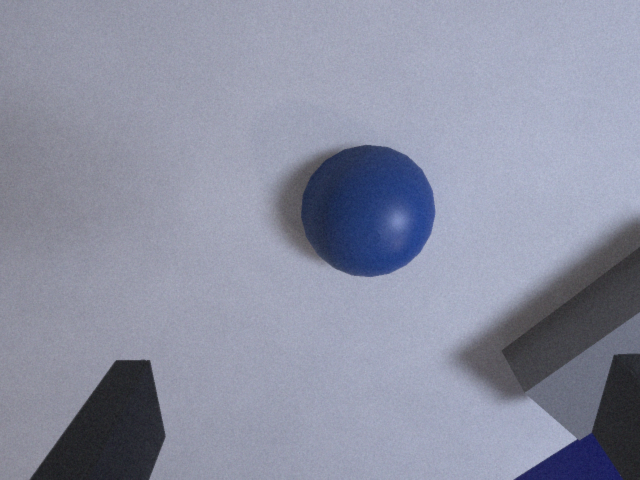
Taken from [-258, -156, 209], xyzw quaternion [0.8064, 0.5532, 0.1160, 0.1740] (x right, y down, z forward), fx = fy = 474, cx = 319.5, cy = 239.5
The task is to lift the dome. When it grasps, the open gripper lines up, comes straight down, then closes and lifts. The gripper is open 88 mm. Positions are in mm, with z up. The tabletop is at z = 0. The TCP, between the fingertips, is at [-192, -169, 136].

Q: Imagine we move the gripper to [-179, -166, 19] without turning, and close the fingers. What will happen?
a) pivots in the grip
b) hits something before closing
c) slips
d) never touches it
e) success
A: c

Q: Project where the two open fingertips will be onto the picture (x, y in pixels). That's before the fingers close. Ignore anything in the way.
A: [265, 225] and [469, 222]
